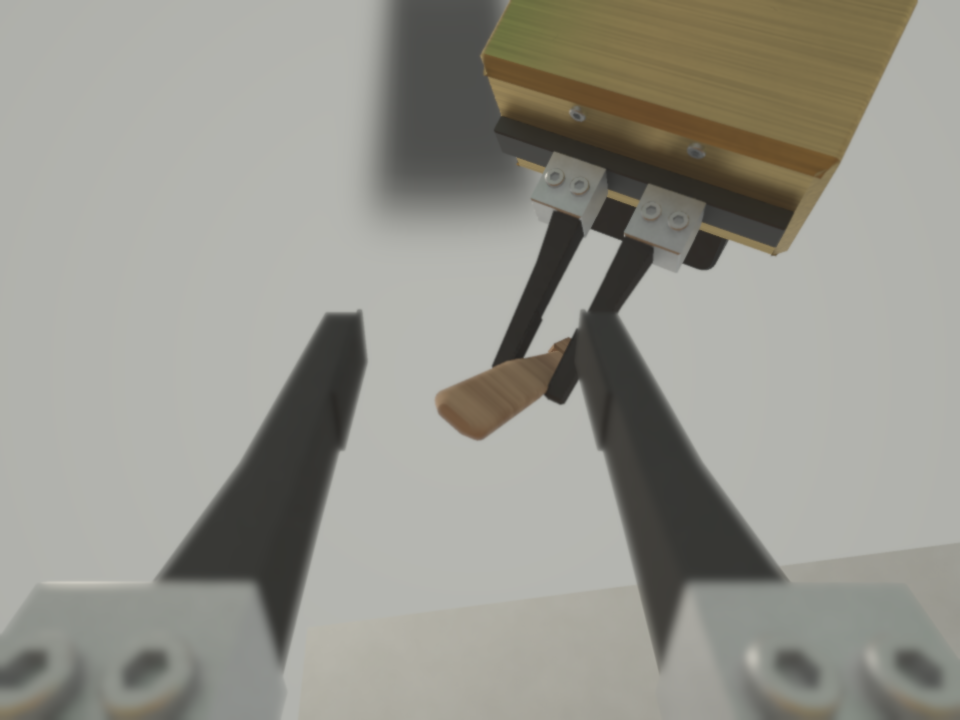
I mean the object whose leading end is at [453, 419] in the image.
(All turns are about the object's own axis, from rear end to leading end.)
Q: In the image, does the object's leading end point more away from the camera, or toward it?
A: Toward
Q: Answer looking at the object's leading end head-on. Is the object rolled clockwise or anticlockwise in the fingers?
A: Clockwise
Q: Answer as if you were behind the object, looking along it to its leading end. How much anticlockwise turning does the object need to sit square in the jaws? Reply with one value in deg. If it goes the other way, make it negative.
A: -16
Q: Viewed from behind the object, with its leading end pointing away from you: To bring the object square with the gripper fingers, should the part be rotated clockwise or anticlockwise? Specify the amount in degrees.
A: Clockwise, 16 deg
